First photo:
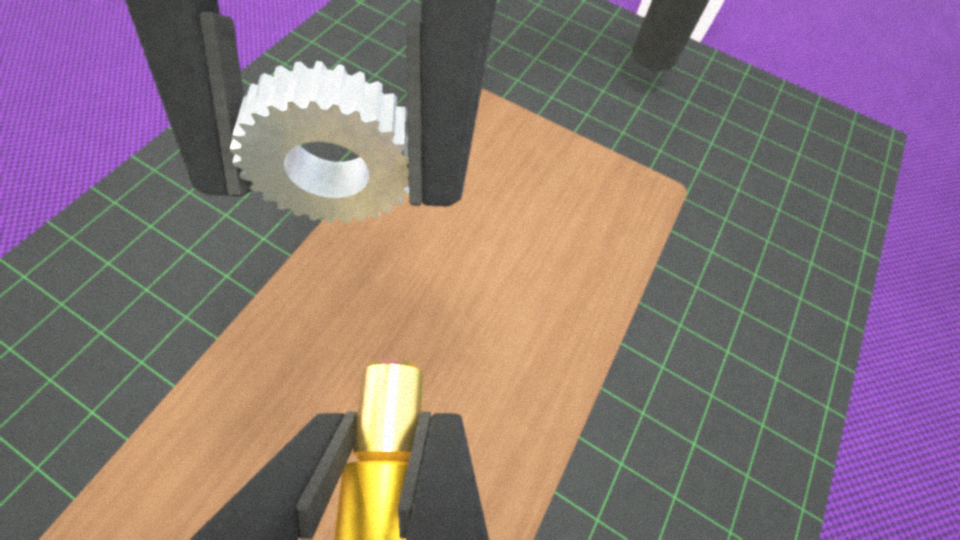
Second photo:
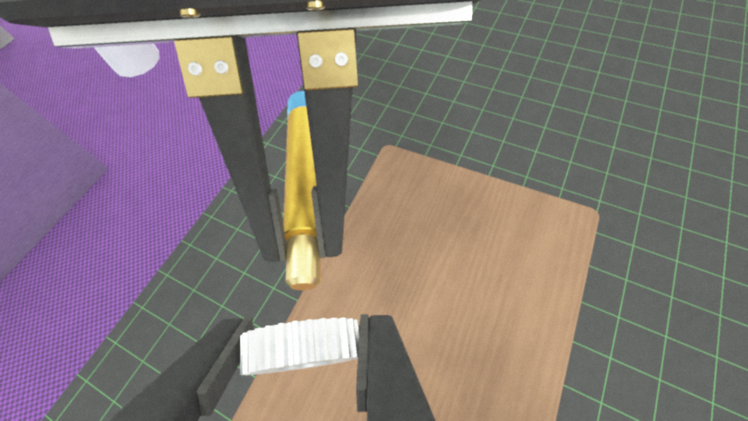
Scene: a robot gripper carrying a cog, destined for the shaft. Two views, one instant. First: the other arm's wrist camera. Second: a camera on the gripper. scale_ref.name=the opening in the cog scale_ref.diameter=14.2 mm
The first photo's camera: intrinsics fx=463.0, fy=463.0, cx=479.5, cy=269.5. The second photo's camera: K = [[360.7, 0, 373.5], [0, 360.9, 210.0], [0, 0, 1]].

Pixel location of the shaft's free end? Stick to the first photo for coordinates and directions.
x=394, y=363
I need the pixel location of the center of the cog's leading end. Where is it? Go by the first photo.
x=327, y=171
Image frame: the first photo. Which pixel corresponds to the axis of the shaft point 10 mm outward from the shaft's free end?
x=397, y=322
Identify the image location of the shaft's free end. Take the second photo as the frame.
x=303, y=286
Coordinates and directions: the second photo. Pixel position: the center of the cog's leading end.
x=301, y=329
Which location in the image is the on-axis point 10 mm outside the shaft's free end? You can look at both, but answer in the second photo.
x=302, y=312
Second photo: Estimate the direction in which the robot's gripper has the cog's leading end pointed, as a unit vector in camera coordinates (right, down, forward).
[-0.14, -0.90, 0.41]
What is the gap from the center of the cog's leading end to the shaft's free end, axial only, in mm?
24
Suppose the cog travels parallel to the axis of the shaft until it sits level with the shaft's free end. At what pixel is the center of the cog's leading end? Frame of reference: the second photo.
x=302, y=247
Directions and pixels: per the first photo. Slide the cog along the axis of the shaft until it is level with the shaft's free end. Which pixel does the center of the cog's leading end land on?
x=304, y=295
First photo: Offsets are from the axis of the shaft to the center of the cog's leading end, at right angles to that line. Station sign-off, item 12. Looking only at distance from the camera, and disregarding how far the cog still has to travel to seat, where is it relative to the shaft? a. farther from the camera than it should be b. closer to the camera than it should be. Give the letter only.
b
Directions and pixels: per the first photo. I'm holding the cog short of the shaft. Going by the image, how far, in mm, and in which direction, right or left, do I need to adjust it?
17 mm, right
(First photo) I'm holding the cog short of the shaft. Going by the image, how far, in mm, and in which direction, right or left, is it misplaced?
17 mm, left
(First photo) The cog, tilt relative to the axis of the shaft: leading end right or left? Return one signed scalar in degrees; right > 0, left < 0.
2
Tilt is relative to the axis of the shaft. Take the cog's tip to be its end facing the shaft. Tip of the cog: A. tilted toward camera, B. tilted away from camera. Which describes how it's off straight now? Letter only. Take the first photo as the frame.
A
